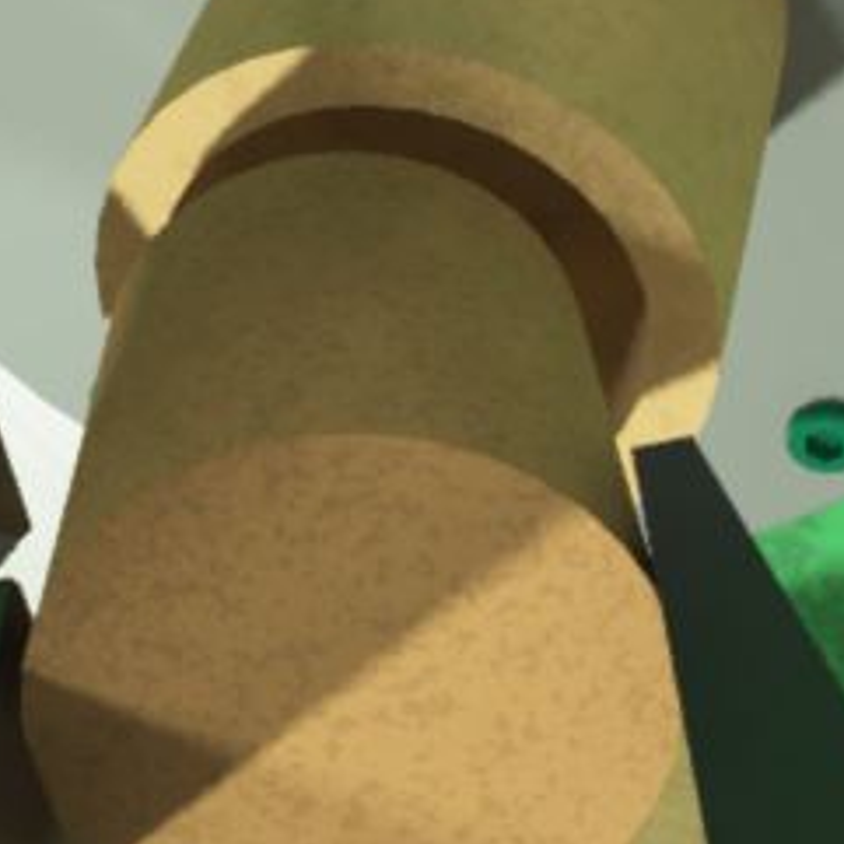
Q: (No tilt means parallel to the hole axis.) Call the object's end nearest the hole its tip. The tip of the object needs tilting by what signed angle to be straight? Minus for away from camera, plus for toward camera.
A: +13°

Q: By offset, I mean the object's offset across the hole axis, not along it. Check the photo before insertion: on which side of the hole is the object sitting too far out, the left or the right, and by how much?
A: The left, 2.3 mm

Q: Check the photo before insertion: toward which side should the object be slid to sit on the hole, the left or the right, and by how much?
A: The right, 2.3 mm

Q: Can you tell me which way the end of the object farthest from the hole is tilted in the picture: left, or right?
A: Right

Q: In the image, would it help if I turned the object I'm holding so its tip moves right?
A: Yes
